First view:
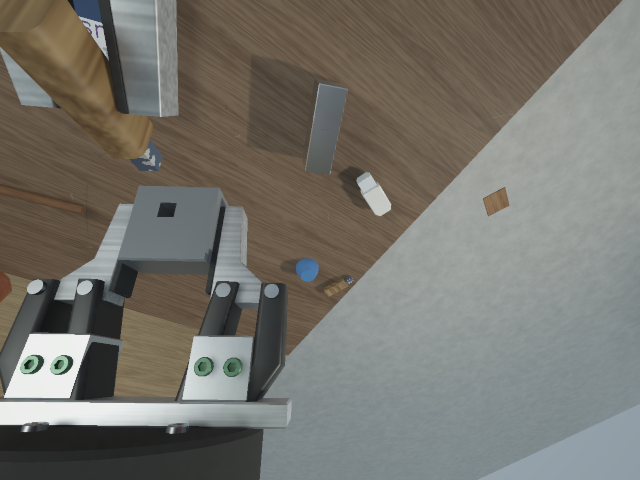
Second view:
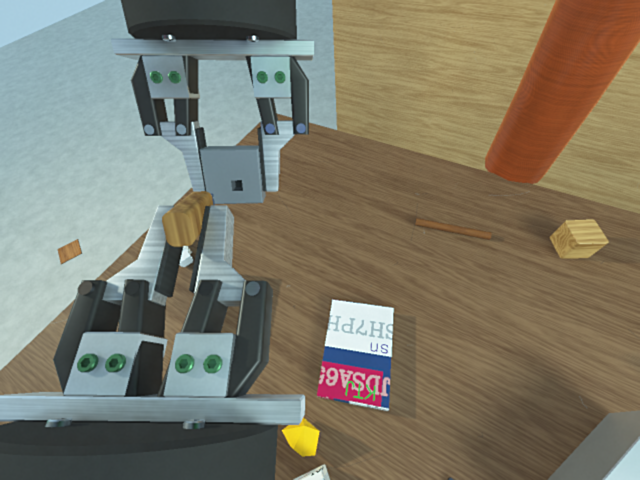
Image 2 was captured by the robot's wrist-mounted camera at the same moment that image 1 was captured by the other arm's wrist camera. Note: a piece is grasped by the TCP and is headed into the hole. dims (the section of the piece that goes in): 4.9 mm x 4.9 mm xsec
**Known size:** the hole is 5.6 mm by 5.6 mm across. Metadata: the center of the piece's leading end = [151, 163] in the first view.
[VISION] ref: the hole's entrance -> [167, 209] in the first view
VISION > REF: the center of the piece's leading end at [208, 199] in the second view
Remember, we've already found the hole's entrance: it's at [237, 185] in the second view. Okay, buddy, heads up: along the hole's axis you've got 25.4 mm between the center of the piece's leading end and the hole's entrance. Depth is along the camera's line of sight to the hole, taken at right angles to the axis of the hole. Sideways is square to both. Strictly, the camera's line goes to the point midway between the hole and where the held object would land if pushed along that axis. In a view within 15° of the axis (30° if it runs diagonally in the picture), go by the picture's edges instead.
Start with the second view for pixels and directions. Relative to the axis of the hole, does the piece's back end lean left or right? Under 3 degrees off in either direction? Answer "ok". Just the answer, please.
ok
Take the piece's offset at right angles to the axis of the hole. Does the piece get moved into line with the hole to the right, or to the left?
right
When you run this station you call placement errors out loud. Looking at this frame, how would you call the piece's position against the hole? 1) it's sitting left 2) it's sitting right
1
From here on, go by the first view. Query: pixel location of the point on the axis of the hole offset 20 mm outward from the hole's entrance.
[134, 175]
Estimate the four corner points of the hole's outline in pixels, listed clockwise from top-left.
[160, 202], [176, 202], [173, 217], [156, 216]
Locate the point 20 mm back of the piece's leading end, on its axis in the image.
[100, 101]
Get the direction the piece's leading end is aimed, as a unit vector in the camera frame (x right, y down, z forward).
[0.00, 0.39, 0.92]
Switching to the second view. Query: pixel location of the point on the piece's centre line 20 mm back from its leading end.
[194, 213]
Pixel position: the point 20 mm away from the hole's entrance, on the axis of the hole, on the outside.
[228, 195]
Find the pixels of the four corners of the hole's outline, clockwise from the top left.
[230, 180], [241, 180], [243, 190], [232, 191]
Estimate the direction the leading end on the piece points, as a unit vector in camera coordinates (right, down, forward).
[-0.08, -0.40, 0.91]
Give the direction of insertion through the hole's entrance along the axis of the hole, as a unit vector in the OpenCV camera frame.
[-0.06, -0.40, 0.92]
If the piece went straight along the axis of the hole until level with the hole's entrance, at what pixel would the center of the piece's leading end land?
[222, 185]
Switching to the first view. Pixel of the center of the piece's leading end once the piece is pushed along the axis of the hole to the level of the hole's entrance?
[188, 210]
